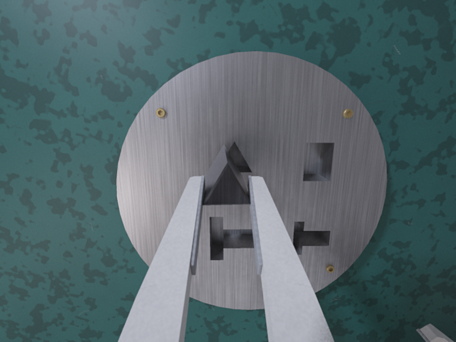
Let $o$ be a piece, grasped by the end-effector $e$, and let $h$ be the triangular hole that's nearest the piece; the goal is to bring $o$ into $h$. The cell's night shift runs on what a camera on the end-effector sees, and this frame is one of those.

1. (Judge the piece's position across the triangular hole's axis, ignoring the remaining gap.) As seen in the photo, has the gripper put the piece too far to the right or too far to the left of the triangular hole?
It has put it too far to the left.
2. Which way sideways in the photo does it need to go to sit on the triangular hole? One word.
right
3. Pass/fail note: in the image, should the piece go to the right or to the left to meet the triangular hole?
To the right
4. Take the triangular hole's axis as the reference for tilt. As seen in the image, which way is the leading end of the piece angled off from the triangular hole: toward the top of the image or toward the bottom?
top
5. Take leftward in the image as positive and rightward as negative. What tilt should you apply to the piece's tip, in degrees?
-3°
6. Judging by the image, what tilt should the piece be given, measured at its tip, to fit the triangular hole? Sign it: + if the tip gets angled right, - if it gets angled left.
3°
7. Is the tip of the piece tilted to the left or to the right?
The tip is tilted to the left.
